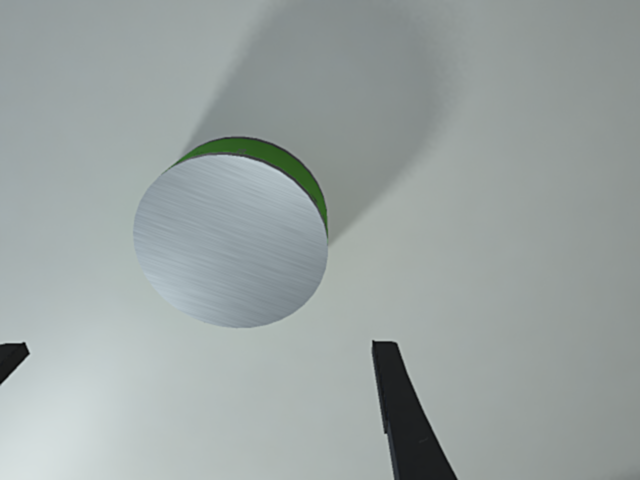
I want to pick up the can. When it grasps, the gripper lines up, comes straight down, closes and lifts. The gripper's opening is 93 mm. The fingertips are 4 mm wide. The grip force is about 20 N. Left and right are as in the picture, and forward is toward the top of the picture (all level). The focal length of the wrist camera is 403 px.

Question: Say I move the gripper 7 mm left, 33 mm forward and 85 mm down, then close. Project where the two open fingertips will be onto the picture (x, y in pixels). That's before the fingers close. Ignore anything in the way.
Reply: [118, 151] and [338, 149]

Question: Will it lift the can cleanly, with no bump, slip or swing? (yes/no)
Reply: no

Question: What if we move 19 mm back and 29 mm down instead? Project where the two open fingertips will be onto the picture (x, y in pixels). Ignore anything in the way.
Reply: [98, 335] and [360, 334]

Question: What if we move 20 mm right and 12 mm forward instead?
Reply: [90, 311] and [452, 309]

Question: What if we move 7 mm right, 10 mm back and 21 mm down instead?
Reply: [100, 328] and [384, 326]

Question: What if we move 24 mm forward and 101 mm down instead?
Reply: [153, 162] and [351, 160]

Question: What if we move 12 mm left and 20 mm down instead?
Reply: [30, 303] and [325, 301]

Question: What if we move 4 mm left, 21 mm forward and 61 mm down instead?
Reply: [103, 196] and [346, 194]
